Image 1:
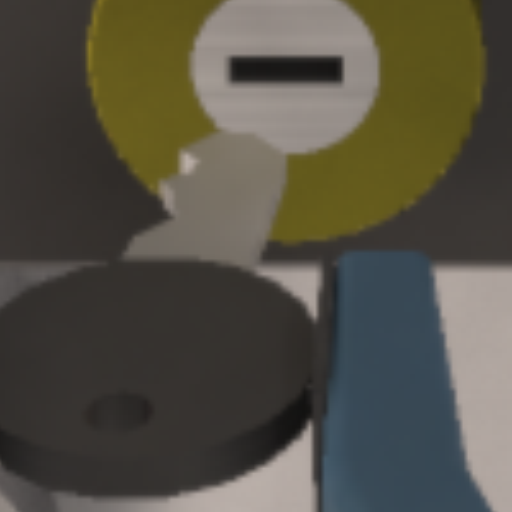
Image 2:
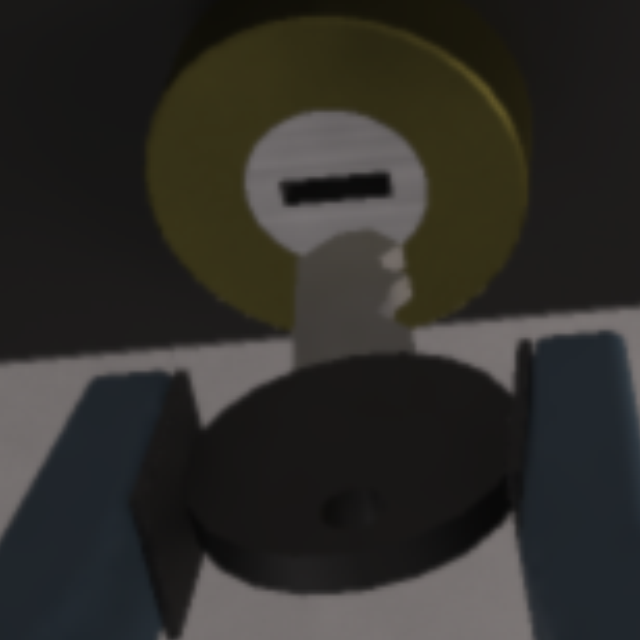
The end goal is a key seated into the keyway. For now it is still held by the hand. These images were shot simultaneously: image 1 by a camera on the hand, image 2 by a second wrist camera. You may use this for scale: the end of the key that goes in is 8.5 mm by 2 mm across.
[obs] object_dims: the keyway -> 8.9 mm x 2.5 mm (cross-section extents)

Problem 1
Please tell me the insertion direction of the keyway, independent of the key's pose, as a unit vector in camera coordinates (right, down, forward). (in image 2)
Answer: [-0.01, -0.54, 0.84]
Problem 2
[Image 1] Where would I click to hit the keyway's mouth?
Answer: [285, 69]
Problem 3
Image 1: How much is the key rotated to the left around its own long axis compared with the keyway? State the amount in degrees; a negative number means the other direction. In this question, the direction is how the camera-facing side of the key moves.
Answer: 0.0
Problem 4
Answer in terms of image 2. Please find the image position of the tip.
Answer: [356, 242]
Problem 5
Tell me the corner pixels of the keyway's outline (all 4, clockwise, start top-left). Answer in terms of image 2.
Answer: [278, 180], [389, 170], [394, 196], [284, 206]
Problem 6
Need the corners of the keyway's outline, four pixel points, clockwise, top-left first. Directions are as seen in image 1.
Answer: [227, 55], [343, 55], [343, 84], [228, 84]
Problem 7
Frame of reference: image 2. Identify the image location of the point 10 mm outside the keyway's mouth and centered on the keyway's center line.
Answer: [321, 258]
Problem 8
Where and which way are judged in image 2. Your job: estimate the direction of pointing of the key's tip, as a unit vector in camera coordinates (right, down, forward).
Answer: [-0.12, -0.48, 0.87]
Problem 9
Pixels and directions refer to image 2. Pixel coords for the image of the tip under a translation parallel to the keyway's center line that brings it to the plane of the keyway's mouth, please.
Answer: [370, 170]
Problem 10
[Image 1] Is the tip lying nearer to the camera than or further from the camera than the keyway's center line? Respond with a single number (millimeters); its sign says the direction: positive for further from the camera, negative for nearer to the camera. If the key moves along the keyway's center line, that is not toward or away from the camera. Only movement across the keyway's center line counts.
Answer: 1.9
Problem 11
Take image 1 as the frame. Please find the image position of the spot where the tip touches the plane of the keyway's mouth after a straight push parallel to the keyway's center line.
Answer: [247, 85]
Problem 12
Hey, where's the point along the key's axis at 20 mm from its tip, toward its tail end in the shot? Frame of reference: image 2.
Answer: [356, 388]
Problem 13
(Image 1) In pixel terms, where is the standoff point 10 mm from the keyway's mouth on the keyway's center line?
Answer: [277, 125]
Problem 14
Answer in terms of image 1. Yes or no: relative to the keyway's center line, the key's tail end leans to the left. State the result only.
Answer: yes
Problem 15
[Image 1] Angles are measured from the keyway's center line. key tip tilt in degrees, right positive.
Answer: 5.9
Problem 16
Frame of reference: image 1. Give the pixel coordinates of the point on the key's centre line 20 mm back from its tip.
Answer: [177, 292]
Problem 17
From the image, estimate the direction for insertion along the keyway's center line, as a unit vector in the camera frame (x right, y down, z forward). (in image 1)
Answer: [0.00, -0.42, 0.91]
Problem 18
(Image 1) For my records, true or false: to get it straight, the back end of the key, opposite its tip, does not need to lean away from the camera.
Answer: True
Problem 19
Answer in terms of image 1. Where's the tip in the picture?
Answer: [237, 143]
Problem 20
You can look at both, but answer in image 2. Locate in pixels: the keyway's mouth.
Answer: [336, 188]
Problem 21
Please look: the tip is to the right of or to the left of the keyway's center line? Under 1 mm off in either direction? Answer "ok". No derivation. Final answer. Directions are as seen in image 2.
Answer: right
